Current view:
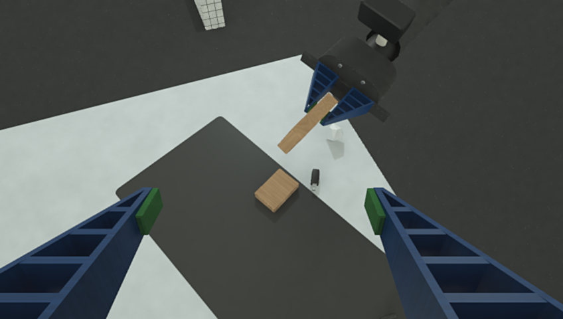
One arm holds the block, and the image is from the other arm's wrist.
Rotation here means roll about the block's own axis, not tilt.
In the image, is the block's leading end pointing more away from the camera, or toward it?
toward
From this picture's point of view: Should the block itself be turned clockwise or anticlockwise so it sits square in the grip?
anticlockwise
